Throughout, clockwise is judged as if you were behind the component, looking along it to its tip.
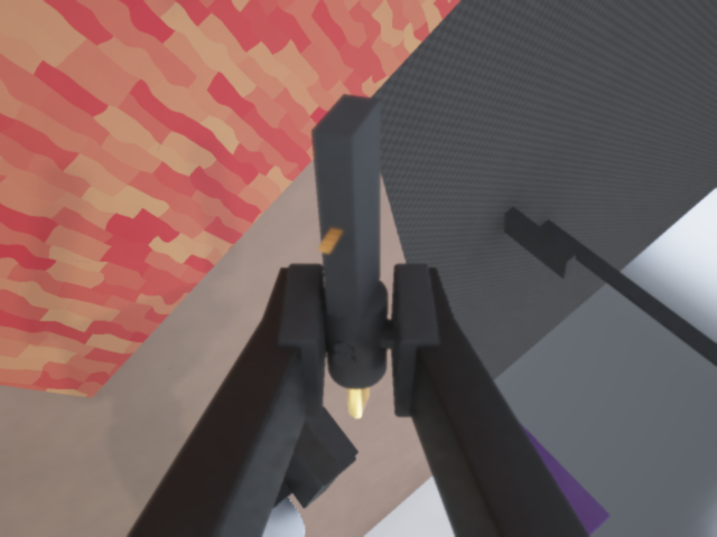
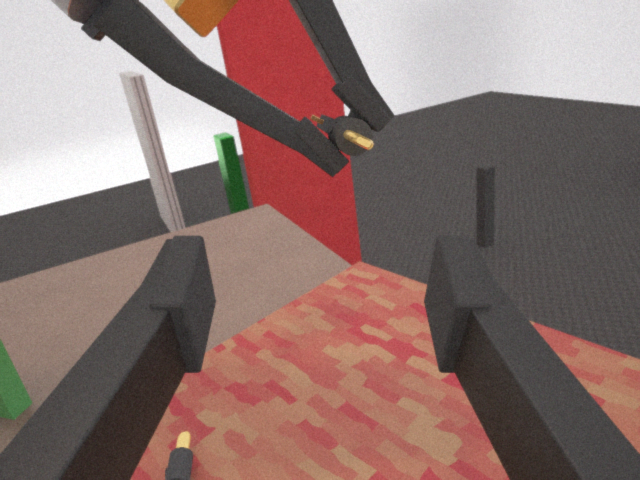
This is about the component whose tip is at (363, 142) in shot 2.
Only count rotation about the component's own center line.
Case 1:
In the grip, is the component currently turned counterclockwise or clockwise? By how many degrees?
20° clockwise
